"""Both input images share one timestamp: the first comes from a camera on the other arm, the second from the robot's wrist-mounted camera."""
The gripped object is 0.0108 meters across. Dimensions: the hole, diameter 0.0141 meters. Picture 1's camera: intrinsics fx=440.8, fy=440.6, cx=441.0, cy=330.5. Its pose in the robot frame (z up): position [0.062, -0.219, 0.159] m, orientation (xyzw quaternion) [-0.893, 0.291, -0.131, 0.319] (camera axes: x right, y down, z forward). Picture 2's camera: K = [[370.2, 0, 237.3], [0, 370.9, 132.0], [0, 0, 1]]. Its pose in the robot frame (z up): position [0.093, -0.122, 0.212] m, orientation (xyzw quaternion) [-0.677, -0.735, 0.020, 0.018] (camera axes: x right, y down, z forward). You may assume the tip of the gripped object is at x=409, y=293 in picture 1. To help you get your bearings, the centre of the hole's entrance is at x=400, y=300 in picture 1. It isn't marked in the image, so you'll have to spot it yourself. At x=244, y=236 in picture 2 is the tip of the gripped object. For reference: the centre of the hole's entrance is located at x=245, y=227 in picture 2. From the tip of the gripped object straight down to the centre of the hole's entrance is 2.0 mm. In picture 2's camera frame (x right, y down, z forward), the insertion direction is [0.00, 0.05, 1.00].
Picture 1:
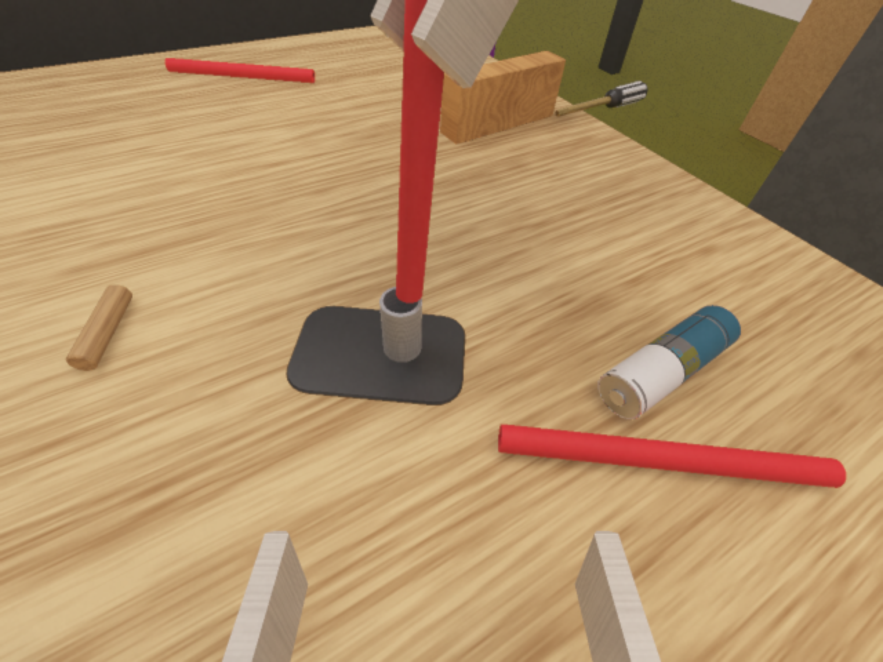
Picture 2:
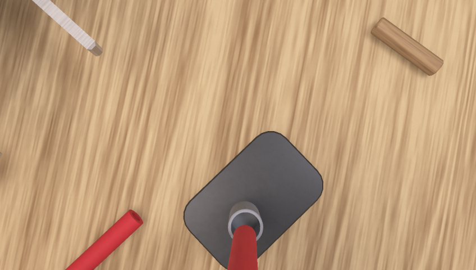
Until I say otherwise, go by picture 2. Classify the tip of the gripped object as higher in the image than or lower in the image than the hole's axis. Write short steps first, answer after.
Tip at x=244, y=236, hole at x=245, y=227
Gap along the axis ≈ 2.0 mm
Pushed straight in, it lands at x=244, y=235
Its miss has a component of 8.3 px toward the bottom of the picture
Scale that way ≈ 2.12 px/mm
Offset = 8.3 / 2.12 = 3.9 mm
Final answer: lower

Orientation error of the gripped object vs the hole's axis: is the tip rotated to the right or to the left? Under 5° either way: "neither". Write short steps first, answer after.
Tip at x=244, y=236
30 mm back along its center line: x=243, y=256
If it were straight, that would be at x=246, y=253
The difference has a component of 2.7 px to the left
At about 2.55 px/mm, that's 2.7 / 2.55 = 1.1 mm
Its rear end leans asin(1.1 / 30) = 2° that way, so its tip points to the right
Final answer: neither

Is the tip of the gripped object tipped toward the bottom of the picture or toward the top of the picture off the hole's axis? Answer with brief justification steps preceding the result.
Tip at x=244, y=236
30 mm back along its center line: x=243, y=256
If it were straight, that would be at x=246, y=253
The difference has a component of 3.1 px toward the bottom of the picture
At about 2.6 px/mm, that's 3.1 / 2.6 = 1.2 mm
Its rear end leans asin(1.2 / 30) = 2° that way, so its tip points toward the top of the picture
Final answer: up
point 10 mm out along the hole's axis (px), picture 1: x=400, y=282
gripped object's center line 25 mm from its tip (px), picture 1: x=412, y=243
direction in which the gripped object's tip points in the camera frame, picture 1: [-0.10, 0.64, 0.76]
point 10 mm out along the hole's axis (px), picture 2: x=246, y=231
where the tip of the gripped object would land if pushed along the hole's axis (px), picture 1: x=409, y=296

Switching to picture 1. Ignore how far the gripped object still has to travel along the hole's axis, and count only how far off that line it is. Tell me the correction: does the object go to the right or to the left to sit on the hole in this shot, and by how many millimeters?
To the left, 3.4 millimeters

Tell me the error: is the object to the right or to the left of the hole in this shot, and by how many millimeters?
To the right, 3.4 millimeters
